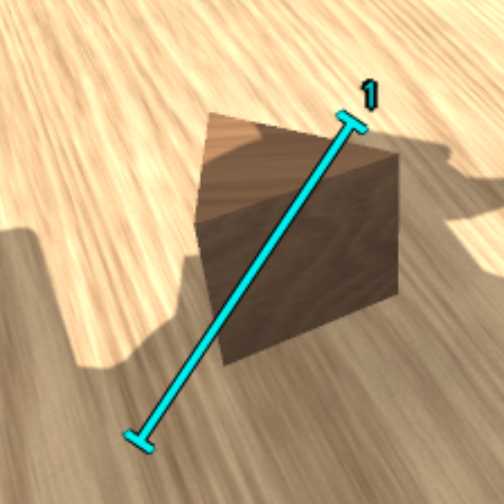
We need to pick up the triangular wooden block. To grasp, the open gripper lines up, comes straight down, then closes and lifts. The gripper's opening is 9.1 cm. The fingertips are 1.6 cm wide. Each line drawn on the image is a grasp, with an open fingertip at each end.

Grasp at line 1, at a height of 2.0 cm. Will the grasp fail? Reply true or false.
false
